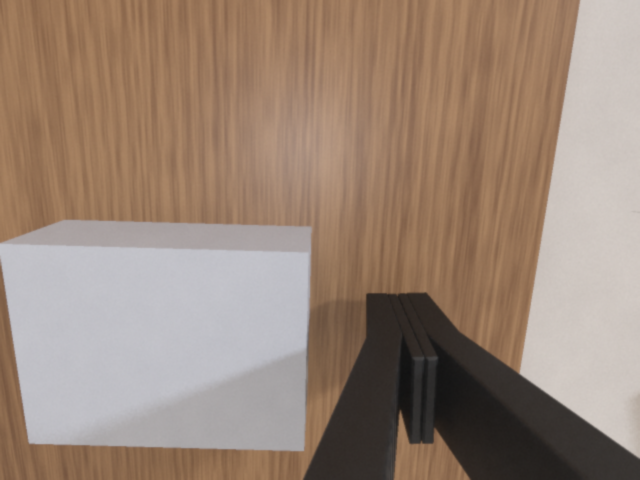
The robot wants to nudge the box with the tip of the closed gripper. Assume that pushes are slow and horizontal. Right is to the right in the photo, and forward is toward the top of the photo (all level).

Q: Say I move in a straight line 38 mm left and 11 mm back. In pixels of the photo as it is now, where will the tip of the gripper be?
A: (262, 363)

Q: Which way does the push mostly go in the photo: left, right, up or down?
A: left

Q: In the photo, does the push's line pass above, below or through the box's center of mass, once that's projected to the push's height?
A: Below it

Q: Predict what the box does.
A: It slides, and turns clockwise by about 10° (seen from above).

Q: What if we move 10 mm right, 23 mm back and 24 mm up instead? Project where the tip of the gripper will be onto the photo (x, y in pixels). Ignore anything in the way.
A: (449, 455)

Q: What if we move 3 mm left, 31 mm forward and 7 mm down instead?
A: (386, 211)
